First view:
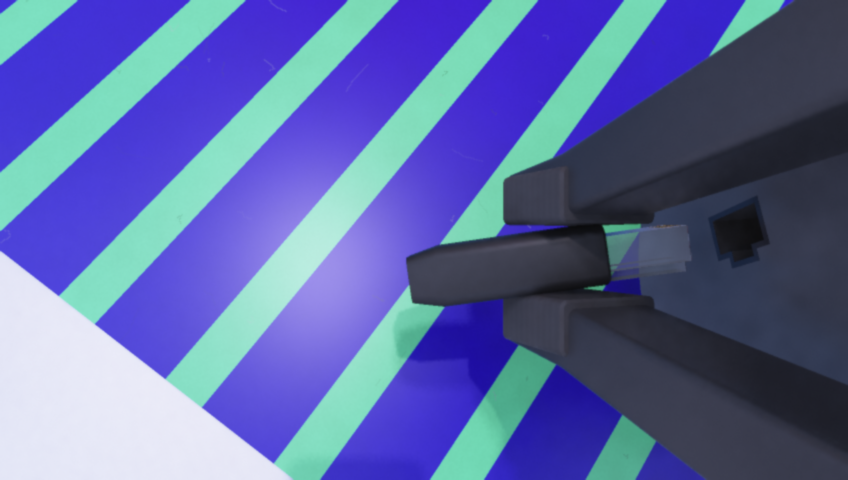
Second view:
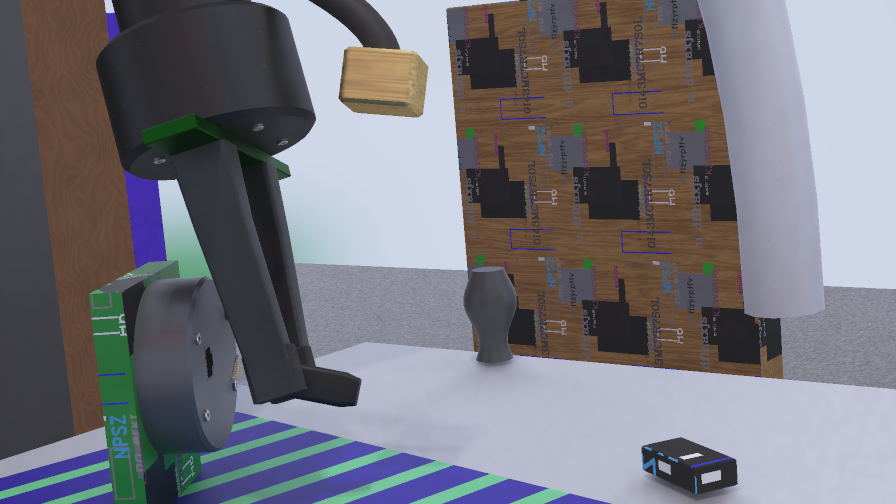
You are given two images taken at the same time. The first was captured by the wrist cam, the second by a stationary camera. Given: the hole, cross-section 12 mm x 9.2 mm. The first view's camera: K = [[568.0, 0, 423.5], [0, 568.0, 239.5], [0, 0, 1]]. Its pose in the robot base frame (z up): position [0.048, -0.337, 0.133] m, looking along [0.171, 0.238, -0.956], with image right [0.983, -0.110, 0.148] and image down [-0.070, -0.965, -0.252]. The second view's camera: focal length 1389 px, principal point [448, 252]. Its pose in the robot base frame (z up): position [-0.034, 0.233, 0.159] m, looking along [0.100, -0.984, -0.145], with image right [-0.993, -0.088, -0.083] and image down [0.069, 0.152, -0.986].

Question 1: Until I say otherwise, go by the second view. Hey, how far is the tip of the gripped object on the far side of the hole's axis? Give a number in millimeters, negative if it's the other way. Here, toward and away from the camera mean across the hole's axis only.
1
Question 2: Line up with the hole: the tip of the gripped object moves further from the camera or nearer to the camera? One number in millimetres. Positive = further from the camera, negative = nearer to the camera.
-1
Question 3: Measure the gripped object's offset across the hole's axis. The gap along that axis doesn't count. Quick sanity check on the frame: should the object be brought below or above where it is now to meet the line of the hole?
Above
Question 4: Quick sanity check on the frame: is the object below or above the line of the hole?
Below
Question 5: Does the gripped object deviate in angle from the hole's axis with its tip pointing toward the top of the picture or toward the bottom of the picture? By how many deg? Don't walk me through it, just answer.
14° up
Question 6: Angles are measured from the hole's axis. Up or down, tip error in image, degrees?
Up 14°
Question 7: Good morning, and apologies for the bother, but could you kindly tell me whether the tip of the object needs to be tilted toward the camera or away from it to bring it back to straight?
Away
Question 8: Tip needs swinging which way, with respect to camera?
Away from the camera.
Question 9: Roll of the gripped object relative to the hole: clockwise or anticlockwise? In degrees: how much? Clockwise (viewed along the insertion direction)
15° clockwise
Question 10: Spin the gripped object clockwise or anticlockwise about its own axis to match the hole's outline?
Anticlockwise
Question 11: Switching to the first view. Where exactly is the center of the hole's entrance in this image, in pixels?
[736, 230]
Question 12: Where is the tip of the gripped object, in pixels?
[678, 241]
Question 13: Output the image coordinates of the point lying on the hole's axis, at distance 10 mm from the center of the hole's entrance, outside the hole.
[689, 233]
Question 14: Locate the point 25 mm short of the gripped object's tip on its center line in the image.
[548, 259]
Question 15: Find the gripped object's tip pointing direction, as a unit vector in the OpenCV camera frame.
[0.99, -0.14, -0.08]
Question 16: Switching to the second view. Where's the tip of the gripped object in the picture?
[234, 368]
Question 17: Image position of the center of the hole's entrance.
[208, 362]
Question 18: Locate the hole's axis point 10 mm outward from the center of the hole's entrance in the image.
[232, 361]
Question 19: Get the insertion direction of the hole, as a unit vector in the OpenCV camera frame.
[-0.99, 0.07, 0.10]
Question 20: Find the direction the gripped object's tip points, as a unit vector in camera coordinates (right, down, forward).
[-0.98, -0.18, 0.05]
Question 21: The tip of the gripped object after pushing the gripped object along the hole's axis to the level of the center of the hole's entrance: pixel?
[210, 370]
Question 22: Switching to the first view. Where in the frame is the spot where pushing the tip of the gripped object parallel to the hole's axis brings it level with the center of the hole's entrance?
[725, 238]
